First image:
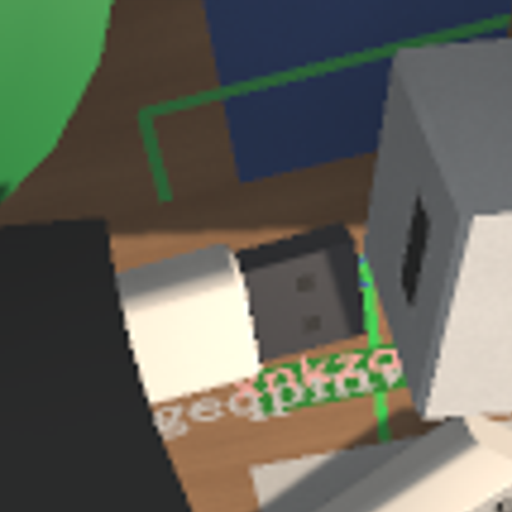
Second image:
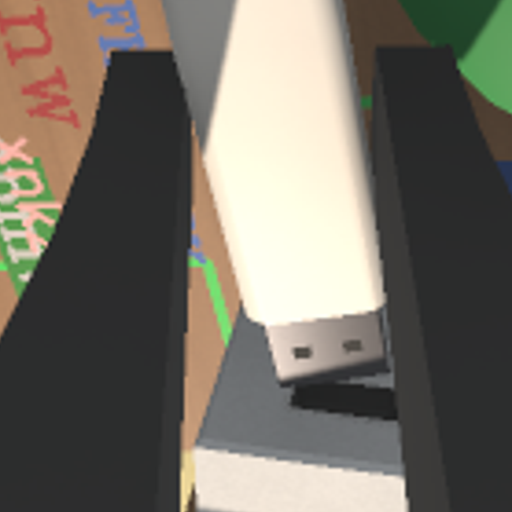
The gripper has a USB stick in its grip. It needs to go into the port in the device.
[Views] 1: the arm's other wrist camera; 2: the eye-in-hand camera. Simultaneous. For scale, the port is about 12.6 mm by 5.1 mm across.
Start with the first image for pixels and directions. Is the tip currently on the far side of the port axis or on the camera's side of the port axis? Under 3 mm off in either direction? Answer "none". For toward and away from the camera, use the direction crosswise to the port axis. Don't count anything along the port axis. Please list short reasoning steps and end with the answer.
The first image: tip at (355, 278), port at (414, 253)
The second image: tip at (333, 366), port at (348, 398)
Let g be the gap along the axis, d the offset away from the first image's camera, and s the offset downward in the first image
s ≈ 2.1 mm
In the first image it looks 6.0 mm out along the axis: 0.96 g + 0.27 d = 6.0
In the second image it looks -1.7 mm across the axis (right is positive): -0.61 d - 0.79 s = -1.7
Solving: g = 6.2 mm, d = 0.1 mm
=> none
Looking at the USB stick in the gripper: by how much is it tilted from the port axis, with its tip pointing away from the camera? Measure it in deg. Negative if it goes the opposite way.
-1
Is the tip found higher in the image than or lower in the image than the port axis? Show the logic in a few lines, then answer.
Tip at (355, 278), port at (414, 253)
Gap along the axis ≈ 6.2 mm
Pushed straight in, it lands at (415, 273)
Its miss has a component of 20.0 px down in the image
Scale that way ≈ 9.55 px/mm
Offset = 20.0 / 9.55 = 2.1 mm
=> lower
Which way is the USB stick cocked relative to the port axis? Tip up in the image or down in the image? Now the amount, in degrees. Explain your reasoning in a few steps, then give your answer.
Tip at (355, 278)
20 mm back along its center line: (170, 329)
If it were straight, that would be at (164, 293)
The difference has a component of 36.1 px down in the image
At about 9.37 px/mm, that's 36.1 / 9.37 = 3.9 mm
Its tail end leans asin(3.9 / 20) = 11° that way, so its tip points up in the image
=> 11° up
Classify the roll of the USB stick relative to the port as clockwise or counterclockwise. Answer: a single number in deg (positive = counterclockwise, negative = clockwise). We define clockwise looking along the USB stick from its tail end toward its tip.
+12
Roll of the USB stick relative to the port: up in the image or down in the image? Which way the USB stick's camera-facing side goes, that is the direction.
up
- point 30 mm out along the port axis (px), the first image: (127, 277)
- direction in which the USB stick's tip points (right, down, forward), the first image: [0.96, -0.27, -0.10]
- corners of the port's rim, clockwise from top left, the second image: (297, 376), (406, 390), (400, 422), (288, 407)
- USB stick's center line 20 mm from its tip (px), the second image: (306, 239)
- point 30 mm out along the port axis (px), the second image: (358, 188)
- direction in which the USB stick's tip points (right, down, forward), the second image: [0.19, 0.76, 0.62]
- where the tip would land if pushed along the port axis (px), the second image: (332, 405)
